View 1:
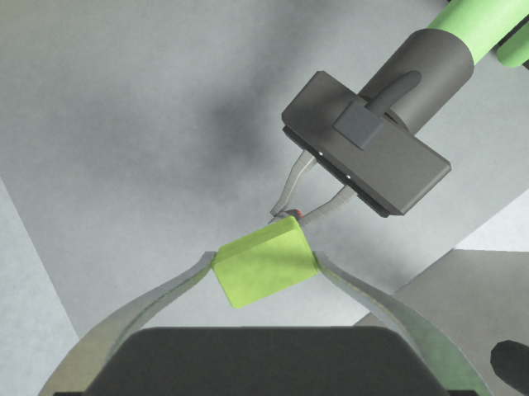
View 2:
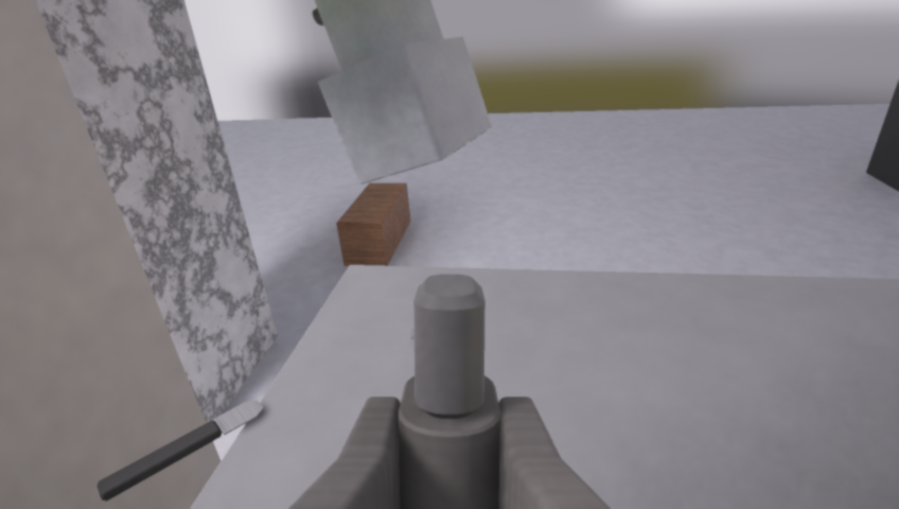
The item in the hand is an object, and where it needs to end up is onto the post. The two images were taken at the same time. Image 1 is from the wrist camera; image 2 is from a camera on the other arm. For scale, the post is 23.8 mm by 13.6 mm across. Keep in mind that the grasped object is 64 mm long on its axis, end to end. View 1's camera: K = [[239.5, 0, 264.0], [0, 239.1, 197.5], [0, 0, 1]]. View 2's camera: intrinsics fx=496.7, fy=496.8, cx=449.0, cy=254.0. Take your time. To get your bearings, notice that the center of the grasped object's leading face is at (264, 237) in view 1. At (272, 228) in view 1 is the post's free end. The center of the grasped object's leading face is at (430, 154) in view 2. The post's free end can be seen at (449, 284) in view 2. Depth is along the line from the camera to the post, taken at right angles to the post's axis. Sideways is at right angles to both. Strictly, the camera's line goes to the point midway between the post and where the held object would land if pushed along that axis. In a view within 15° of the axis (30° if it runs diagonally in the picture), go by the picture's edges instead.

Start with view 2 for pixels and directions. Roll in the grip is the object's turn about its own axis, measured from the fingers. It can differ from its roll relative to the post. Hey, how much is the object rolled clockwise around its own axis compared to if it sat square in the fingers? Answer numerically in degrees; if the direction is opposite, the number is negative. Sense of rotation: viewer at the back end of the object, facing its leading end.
-24
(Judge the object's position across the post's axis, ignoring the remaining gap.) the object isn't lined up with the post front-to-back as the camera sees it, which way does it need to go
forward, toward the camera
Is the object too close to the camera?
No.
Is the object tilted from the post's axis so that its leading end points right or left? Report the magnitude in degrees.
20° right
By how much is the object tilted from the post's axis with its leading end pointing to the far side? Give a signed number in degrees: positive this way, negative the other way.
8
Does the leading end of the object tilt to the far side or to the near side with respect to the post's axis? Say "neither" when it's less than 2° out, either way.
far side
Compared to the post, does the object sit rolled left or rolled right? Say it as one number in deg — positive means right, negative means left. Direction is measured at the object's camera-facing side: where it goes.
-24
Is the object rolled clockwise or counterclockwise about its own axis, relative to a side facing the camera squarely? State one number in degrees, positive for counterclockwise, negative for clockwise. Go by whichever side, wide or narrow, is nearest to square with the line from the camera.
-27
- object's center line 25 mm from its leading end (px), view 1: (264, 247)
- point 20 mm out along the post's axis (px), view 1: (265, 231)
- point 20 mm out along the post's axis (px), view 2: (449, 182)
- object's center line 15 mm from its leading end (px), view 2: (403, 77)
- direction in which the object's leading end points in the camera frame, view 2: [0.33, 0.90, 0.29]
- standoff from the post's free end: 25.5 mm
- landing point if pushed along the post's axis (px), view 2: (431, 281)
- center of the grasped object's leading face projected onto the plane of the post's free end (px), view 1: (273, 232)
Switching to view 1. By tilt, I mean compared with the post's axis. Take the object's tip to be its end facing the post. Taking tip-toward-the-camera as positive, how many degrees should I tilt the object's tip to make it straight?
15 degrees
